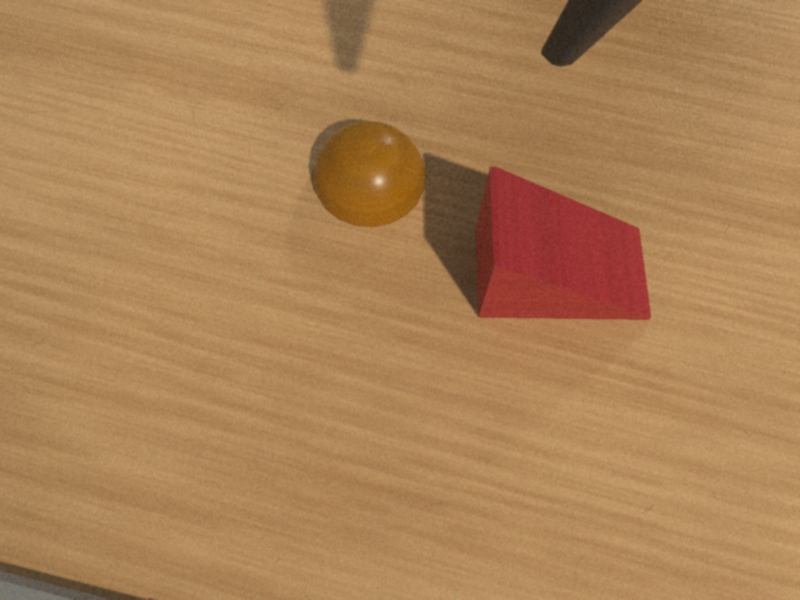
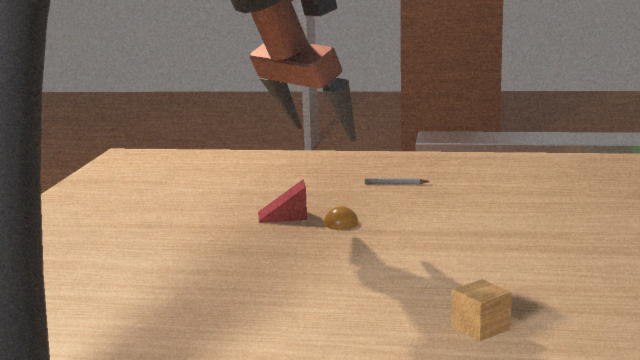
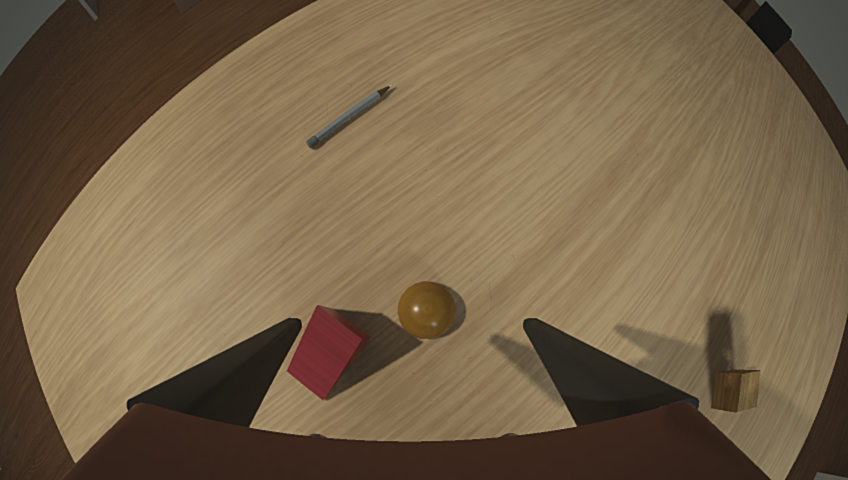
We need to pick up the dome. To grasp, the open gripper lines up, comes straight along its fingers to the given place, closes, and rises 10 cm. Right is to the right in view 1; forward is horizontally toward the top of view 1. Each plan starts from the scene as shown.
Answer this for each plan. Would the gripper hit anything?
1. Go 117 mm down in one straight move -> Yes
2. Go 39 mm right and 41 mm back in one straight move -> No
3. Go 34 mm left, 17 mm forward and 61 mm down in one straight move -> No
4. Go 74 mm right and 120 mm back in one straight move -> No
